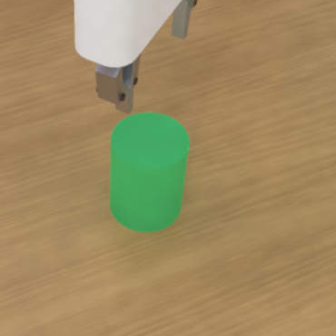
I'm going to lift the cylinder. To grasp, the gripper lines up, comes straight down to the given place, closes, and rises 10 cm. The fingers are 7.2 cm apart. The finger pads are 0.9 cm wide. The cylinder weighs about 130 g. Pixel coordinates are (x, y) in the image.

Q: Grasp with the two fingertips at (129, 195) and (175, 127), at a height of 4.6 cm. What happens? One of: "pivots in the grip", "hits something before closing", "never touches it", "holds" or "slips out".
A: holds
